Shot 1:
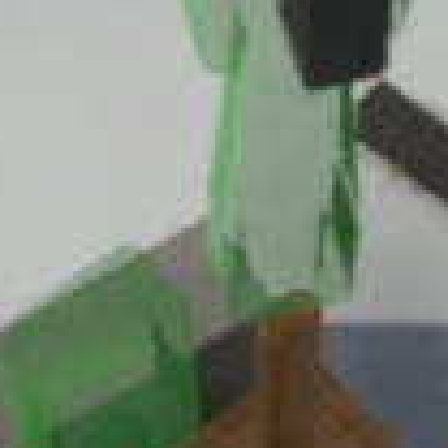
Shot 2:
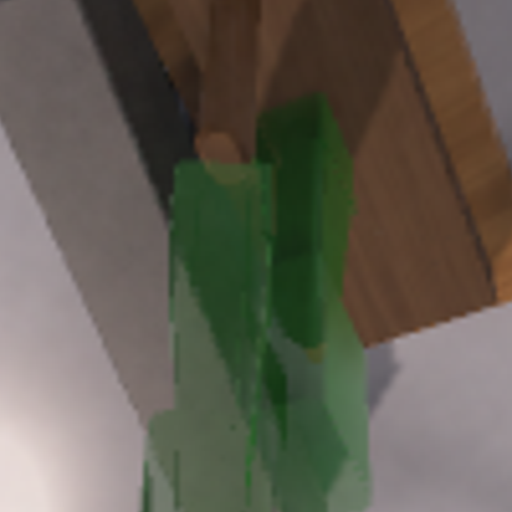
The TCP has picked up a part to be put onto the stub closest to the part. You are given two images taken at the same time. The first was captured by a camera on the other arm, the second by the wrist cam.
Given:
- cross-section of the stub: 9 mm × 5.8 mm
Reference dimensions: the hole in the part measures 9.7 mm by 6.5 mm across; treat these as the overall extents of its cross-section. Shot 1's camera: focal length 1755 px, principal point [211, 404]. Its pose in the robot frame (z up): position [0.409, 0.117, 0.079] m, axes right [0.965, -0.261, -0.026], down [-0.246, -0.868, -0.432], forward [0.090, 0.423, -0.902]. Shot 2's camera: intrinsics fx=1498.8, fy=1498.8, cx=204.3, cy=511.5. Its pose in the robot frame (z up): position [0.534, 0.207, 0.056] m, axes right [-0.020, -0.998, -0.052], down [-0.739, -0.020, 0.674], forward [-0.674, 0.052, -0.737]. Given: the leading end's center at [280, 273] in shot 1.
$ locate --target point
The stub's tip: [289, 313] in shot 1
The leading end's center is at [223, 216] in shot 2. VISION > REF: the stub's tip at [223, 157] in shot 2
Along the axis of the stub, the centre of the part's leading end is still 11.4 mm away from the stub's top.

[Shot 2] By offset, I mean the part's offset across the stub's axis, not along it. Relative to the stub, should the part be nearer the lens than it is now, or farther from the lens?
Nearer

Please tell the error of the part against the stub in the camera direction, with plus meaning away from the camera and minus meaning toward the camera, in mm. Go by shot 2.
+1.4 mm

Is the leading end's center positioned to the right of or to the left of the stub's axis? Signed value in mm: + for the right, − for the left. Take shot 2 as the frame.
0.6

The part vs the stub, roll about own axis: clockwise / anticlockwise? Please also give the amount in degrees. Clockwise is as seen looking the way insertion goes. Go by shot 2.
Clockwise, 24 deg

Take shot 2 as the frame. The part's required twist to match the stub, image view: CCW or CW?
CCW
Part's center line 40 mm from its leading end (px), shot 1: [289, 70]
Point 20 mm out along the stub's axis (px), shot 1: [292, 228]
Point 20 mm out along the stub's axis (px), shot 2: [215, 245]
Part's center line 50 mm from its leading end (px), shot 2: [210, 492]
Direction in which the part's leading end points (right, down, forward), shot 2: [0.03, -0.67, 0.74]
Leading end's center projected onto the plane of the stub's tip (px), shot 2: [227, 168]
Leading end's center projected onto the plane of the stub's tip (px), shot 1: [279, 319]
